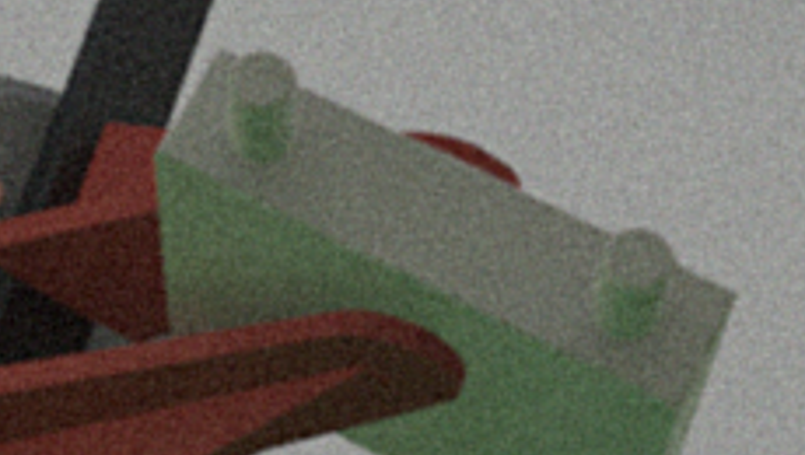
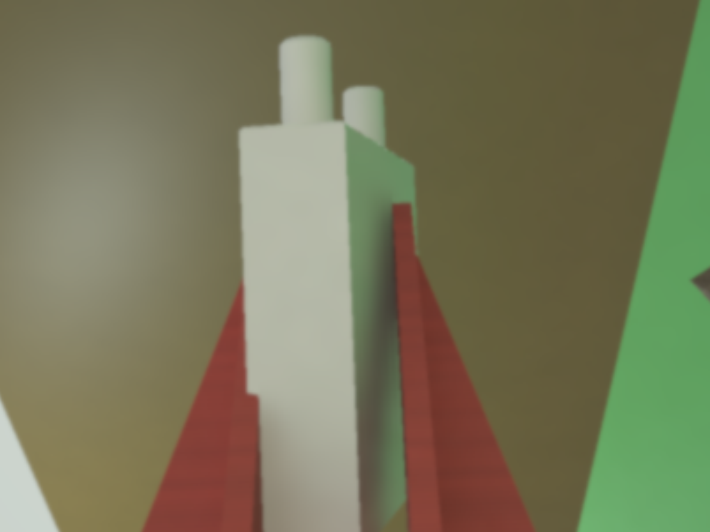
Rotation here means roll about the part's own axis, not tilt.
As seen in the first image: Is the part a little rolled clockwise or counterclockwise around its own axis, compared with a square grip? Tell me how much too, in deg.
Clockwise, 11 deg
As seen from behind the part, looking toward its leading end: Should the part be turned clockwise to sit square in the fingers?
Yes
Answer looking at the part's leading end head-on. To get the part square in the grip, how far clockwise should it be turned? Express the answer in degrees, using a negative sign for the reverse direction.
-11
